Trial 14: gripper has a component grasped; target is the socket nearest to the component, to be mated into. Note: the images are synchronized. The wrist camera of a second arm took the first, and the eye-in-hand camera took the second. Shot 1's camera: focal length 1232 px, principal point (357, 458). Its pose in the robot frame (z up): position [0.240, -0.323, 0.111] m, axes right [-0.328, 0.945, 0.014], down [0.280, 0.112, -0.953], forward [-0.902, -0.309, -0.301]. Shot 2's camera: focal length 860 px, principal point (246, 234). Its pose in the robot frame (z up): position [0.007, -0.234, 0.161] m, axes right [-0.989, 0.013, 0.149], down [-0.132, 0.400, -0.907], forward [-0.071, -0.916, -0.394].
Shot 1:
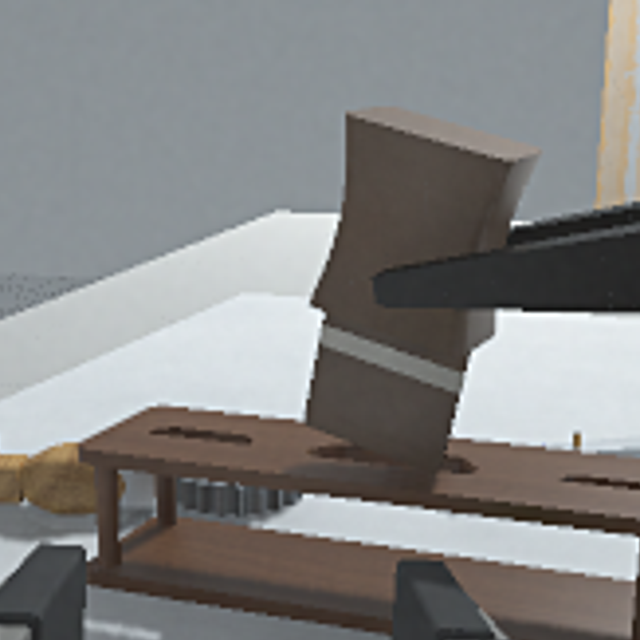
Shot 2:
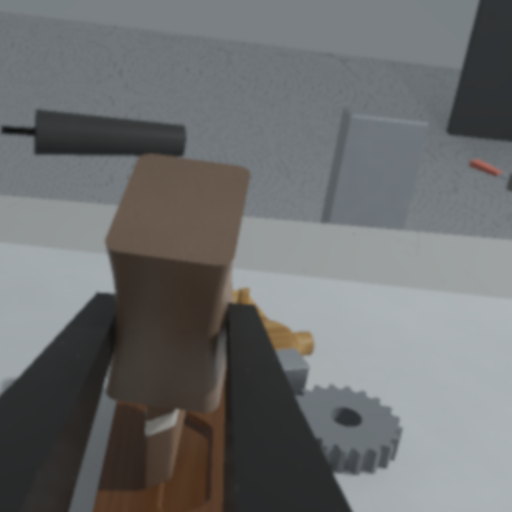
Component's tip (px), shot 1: (374, 446)
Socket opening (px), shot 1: (393, 457)
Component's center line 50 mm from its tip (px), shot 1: (427, 213)
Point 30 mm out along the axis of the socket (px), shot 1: (397, 317)
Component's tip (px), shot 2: (168, 436)
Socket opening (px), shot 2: (187, 459)
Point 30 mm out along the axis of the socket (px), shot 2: (204, 349)
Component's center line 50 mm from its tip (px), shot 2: (178, 270)
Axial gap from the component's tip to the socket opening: 0.0036 m
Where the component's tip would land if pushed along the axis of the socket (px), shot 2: (166, 449)
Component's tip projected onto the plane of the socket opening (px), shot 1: (374, 462)
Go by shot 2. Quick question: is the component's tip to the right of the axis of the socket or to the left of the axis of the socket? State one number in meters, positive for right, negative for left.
-0.0052
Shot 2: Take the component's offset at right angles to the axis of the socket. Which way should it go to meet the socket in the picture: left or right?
Right
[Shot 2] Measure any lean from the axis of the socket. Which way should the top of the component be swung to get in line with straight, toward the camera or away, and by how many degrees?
Away from the camera, 13°
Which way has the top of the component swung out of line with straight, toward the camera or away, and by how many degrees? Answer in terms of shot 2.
Toward the camera, 13°
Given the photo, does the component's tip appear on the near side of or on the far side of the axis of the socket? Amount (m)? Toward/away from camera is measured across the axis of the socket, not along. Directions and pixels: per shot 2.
Far side, 0.0026 m
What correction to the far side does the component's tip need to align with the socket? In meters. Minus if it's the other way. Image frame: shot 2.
-0.0026
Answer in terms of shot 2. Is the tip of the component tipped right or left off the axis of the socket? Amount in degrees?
Right, 3 degrees
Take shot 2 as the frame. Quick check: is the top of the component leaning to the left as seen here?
Yes.
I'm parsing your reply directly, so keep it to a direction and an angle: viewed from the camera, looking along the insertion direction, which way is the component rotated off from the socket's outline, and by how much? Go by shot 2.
clockwise 5°
